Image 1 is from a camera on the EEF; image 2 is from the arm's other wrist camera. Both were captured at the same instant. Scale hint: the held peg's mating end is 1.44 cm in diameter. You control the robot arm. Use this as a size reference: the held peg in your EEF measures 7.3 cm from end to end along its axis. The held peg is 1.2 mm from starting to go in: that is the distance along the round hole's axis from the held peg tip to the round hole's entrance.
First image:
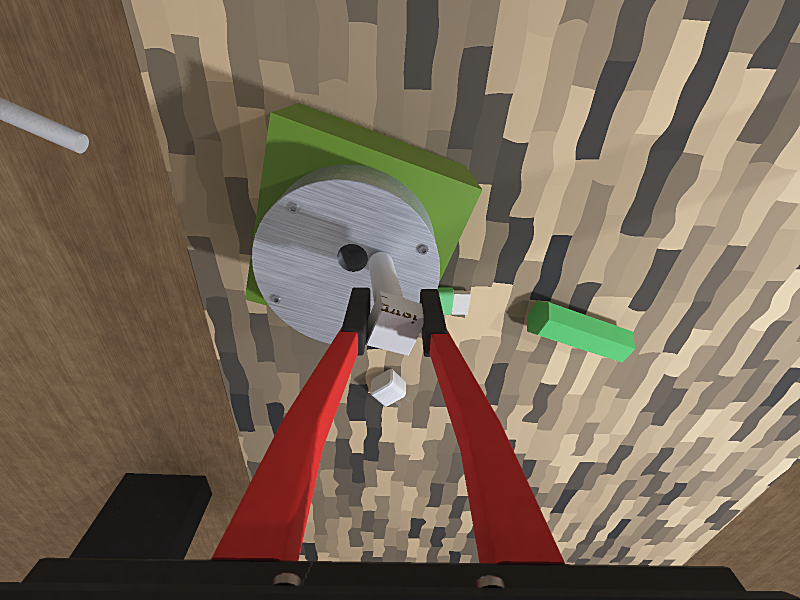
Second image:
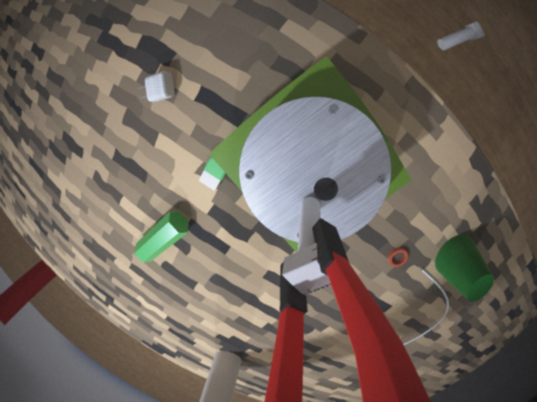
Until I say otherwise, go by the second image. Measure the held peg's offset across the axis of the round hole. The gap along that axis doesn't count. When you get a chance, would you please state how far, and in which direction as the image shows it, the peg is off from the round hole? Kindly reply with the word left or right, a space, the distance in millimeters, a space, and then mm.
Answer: left 13.7 mm
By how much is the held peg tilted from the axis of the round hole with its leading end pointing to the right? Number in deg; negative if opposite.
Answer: 3
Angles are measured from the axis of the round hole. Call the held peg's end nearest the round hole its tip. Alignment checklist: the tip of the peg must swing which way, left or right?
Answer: left
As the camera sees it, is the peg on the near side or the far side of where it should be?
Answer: the far side
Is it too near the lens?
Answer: No
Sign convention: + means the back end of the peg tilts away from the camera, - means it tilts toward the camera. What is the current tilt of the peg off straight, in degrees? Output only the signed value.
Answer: +8
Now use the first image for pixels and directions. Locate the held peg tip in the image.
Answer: (380, 263)
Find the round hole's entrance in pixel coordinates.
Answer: (352, 258)
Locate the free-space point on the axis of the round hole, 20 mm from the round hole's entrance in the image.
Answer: (348, 274)
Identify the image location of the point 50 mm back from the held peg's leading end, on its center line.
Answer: (390, 305)
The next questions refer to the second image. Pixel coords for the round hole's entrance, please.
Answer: (325, 189)
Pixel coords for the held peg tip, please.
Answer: (310, 205)
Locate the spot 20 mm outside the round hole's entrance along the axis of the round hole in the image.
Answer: (328, 199)
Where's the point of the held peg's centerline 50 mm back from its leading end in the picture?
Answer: (310, 250)
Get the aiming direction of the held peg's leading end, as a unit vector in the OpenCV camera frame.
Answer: [0.14, -0.50, 0.85]
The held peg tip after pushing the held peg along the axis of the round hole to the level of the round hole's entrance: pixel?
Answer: (310, 204)
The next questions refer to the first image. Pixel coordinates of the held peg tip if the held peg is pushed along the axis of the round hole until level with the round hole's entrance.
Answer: (380, 262)
